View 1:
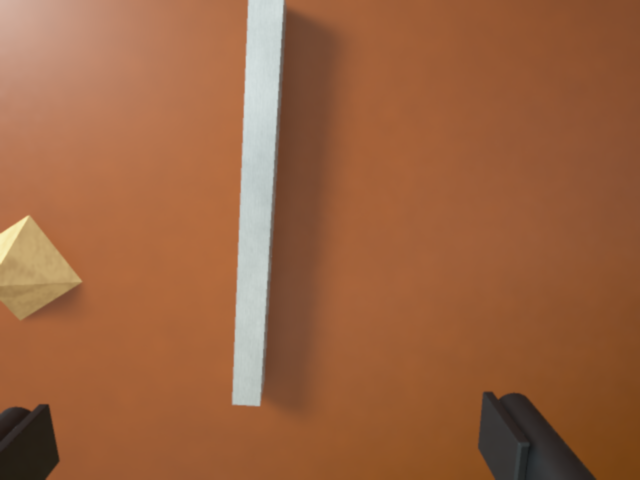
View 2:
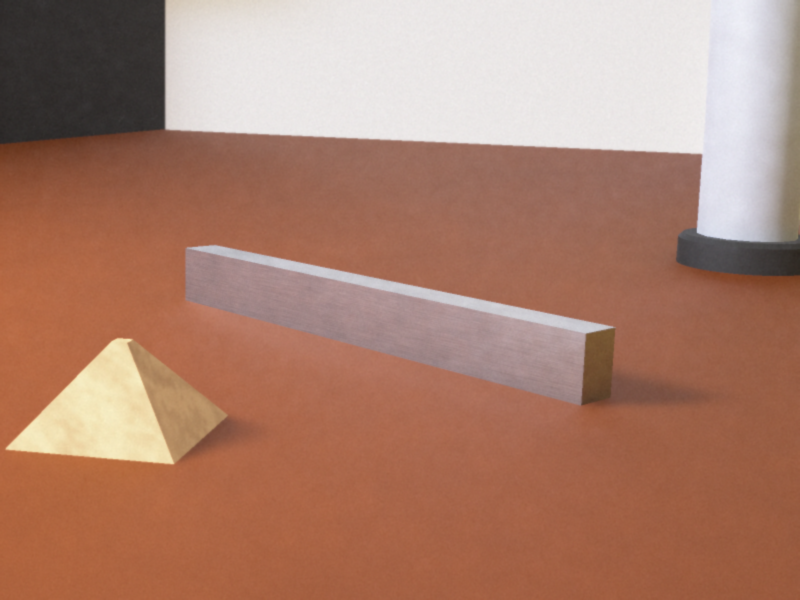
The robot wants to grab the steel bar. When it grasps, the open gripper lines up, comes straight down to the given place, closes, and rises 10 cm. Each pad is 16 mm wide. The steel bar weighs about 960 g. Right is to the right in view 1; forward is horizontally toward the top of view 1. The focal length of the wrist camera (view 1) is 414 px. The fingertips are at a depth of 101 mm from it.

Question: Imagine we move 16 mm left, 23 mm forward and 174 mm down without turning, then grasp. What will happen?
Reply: It's held firmly, and lifts cleanly.

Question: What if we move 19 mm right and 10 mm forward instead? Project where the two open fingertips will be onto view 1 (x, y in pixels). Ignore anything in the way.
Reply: [130, 395] and [560, 383]
